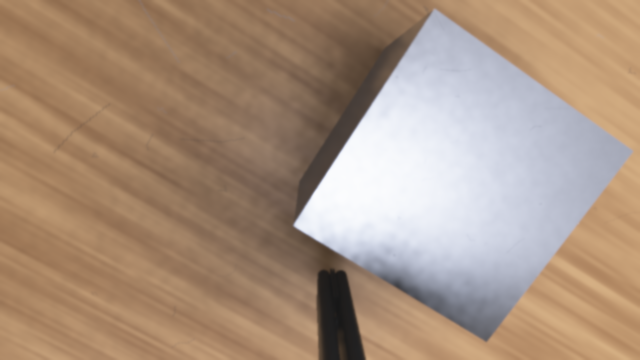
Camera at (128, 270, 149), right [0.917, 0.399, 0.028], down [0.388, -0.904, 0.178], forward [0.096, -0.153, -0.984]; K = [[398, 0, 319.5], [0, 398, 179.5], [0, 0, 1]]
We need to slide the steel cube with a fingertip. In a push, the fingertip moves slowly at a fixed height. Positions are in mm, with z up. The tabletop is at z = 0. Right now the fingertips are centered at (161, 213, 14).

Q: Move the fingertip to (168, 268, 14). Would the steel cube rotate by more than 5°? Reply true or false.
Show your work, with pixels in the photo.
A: The push goes from (331, 288) to (415, 159).
In the photo, it goes mostly up.
The center of mass is at (426, 169). Projected to the push's height, it's at (413, 162).
The push's line passes through the center of mass.
Pushing up, through the center of mass, slides it with almost no turn.
Answer: false

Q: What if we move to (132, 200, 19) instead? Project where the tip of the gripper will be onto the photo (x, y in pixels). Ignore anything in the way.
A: (242, 298)

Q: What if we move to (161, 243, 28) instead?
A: (371, 227)

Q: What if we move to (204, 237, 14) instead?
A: (465, 276)

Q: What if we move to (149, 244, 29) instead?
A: (340, 211)
